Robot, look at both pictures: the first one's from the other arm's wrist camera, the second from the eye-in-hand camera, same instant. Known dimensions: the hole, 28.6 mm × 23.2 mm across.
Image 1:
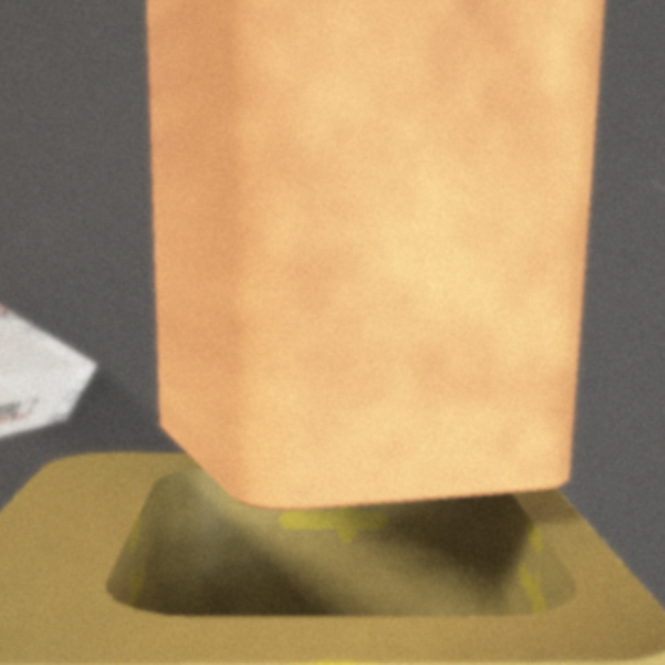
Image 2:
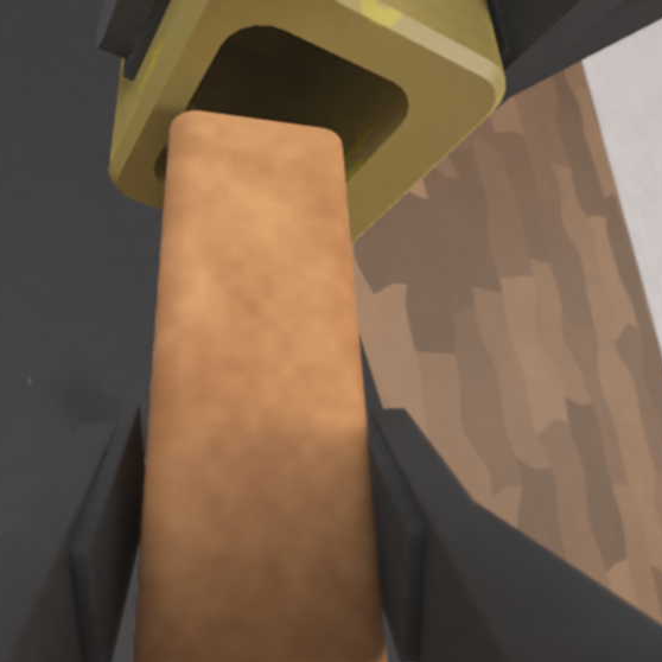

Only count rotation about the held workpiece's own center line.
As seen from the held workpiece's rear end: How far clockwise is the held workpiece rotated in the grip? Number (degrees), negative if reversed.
10
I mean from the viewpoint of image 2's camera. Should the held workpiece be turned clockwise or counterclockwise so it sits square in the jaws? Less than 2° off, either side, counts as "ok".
counterclockwise
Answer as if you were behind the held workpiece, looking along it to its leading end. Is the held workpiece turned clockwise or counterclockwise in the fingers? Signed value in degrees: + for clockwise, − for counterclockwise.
10
